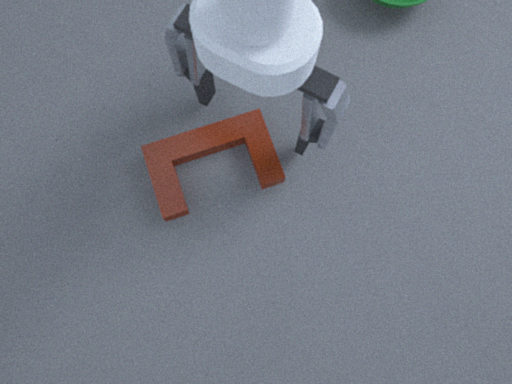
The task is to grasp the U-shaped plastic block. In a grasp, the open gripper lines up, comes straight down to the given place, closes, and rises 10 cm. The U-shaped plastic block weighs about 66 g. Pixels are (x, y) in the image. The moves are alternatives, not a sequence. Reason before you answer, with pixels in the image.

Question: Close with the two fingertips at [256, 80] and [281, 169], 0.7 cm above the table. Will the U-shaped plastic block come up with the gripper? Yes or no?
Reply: Way in: a finger hits the U-shaped plastic block at [272, 168].
Answer: No

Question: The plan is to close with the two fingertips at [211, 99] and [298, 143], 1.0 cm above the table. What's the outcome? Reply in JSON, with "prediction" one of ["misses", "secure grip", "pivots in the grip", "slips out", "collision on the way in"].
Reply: Way in: clear.
The fingers overlap it by 0.7 cm from their tips.
They meet a corner or a slope.
That's too steep for friction to hold.
Answer: {"prediction": "slips out"}

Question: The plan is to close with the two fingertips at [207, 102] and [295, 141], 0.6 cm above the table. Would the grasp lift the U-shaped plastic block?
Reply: Way in: clear.
The fingers overlap it by 1.2 cm from their tips.
They meet a corner or a slope.
That's too steep for friction to hold.
Answer: No

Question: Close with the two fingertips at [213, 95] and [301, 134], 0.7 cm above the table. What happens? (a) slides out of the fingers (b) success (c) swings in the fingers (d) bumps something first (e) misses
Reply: Way in: clear.
The fingers overlap it by 1.0 cm from their tips.
They meet a corner or a slope.
That's too steep for friction to hold.
Answer: a

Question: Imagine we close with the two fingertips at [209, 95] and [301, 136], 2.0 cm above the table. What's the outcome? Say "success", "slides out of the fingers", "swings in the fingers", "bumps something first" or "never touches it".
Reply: Way in: clear.
Between the pads: nothing. They close 0.2 cm short of it.
Answer: never touches it
